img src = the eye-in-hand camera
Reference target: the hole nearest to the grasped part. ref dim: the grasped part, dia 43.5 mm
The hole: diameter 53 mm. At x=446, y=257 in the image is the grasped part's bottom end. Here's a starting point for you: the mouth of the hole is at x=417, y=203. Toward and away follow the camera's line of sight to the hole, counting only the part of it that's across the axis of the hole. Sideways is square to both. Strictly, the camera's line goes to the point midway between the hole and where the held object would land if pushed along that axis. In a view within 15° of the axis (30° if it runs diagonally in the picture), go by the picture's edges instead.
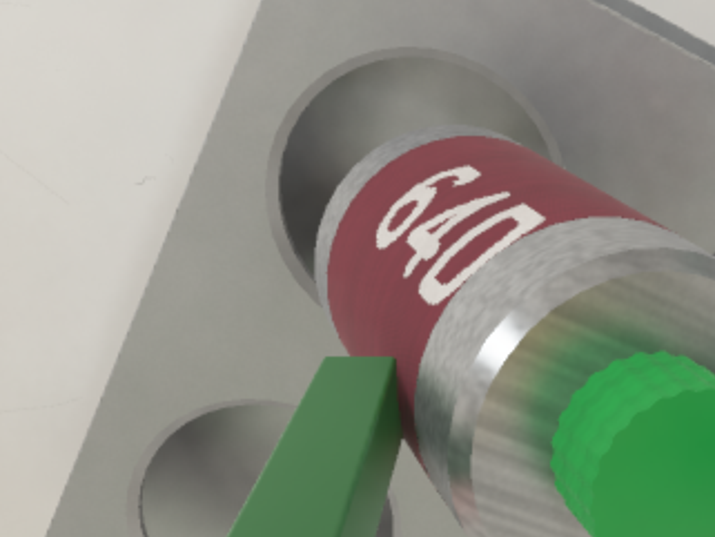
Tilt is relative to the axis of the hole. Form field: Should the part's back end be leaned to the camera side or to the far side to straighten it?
The back end should be leaned 10° to the far side.
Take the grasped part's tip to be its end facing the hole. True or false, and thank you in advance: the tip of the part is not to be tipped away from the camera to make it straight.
True
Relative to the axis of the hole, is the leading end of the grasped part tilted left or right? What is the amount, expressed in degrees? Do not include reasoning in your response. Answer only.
left, 19 degrees
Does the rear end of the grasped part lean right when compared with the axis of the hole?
yes
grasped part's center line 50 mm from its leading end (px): x=547, y=353
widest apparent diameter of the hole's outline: 288 px
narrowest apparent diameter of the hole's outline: 271 px
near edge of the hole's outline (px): x=473, y=73
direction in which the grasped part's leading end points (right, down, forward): [-0.36, -0.36, 0.86]
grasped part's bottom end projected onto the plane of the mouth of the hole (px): x=466, y=203
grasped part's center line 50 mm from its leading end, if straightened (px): x=406, y=365
